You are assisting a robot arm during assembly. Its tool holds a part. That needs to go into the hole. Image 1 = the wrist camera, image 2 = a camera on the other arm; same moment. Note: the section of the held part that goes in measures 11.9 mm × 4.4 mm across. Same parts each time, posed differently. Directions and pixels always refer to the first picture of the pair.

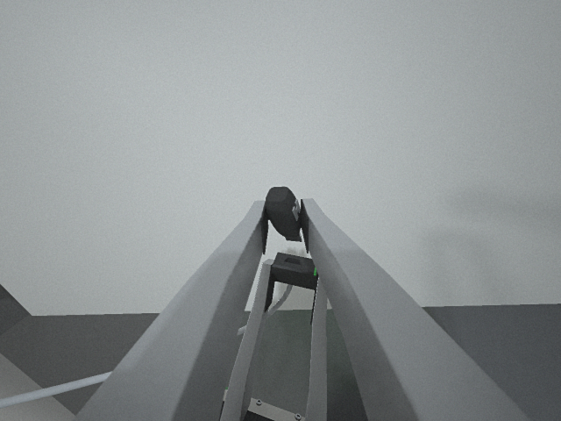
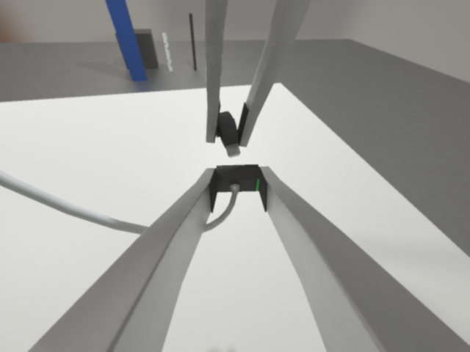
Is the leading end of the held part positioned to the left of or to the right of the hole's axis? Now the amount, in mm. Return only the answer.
right, 0.4 mm

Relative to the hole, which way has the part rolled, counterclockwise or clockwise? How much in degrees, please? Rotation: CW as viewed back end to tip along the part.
clockwise, 4.6 degrees

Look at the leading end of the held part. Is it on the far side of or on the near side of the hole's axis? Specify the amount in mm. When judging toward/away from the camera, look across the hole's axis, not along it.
far side, 2.3 mm
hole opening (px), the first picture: (293, 260)

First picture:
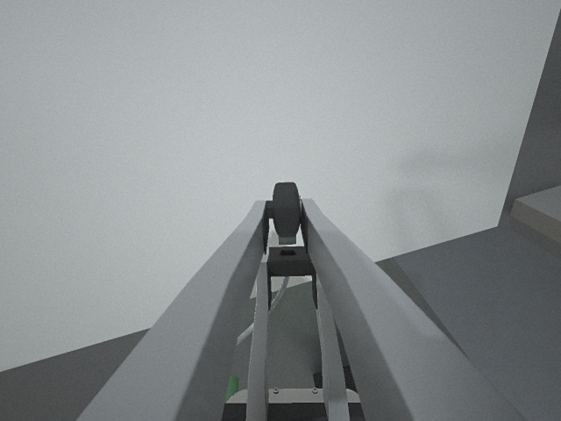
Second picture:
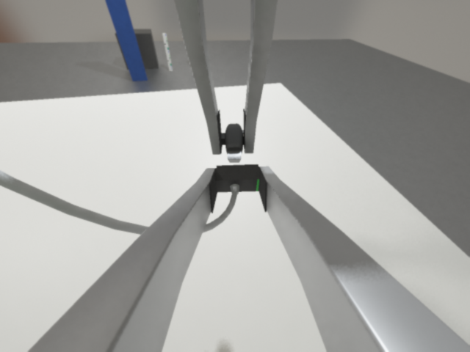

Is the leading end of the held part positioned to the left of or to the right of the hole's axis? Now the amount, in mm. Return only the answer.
0.0 mm

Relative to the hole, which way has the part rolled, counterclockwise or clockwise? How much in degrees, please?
0.0 degrees

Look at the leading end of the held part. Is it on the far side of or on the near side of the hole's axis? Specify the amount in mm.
0.0 mm
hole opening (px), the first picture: (287, 252)

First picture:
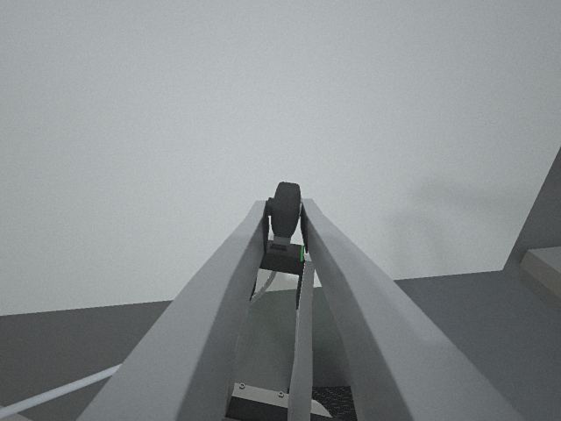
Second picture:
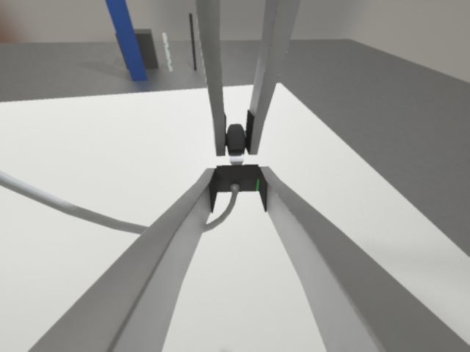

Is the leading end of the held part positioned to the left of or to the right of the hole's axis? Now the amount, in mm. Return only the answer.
right, 1.8 mm

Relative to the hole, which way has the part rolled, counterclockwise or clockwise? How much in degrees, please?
clockwise, 0.3 degrees

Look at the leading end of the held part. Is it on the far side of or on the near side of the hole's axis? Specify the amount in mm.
near side, 1.5 mm
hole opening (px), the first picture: (278, 247)

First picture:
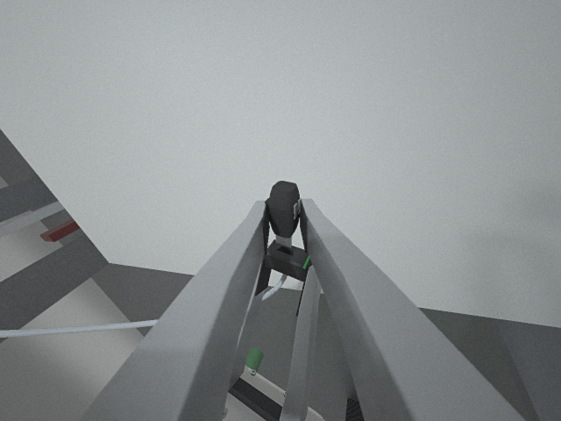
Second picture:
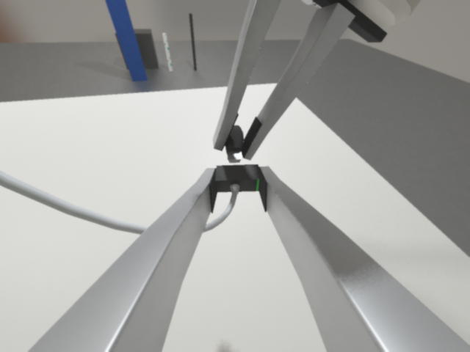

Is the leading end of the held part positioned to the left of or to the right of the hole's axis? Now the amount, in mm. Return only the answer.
left, 0.8 mm

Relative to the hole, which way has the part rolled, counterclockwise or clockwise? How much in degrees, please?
counterclockwise, 0.3 degrees

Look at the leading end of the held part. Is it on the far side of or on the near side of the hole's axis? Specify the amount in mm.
near side, 1.5 mm
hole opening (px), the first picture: (286, 250)

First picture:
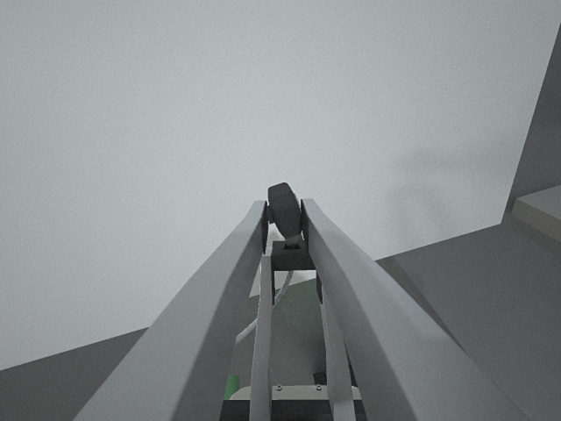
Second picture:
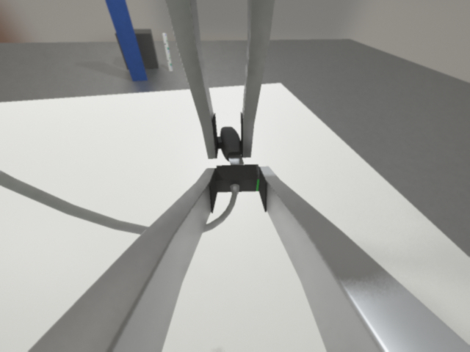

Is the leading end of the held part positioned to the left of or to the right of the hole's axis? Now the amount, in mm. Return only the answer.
right, 2.0 mm

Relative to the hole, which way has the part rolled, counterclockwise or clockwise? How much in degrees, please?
counterclockwise, 11.0 degrees

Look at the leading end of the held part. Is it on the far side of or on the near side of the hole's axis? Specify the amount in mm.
far side, 0.3 mm
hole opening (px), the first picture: (291, 246)

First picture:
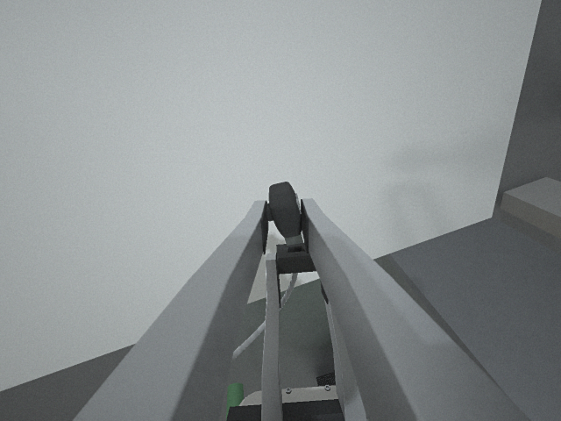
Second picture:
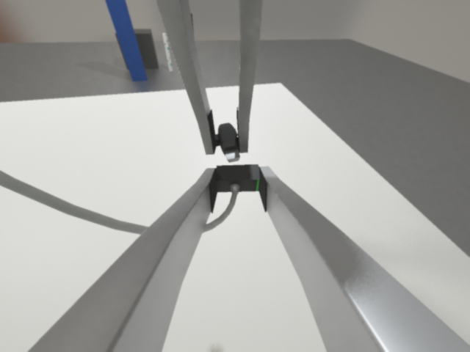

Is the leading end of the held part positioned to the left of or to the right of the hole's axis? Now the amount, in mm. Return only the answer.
left, 0.4 mm

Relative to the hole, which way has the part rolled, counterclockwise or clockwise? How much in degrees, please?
clockwise, 2.7 degrees

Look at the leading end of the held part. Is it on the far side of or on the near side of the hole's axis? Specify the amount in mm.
near side, 2.3 mm
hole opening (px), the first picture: (295, 249)
